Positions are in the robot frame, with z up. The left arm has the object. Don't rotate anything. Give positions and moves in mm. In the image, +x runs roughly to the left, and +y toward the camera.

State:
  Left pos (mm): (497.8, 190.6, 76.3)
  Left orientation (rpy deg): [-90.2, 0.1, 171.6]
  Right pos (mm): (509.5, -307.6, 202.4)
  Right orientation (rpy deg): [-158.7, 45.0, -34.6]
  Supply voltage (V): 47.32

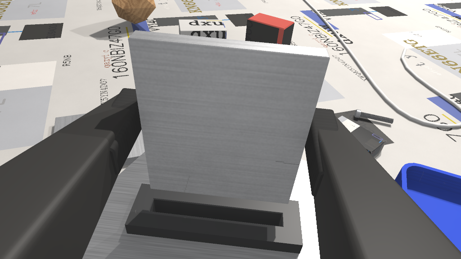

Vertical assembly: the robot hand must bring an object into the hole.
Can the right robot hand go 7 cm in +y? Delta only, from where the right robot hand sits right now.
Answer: (0.0, 70.0, 0.0)

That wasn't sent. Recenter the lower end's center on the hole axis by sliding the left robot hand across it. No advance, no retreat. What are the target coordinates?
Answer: (498.7, 192.4, 76.3)
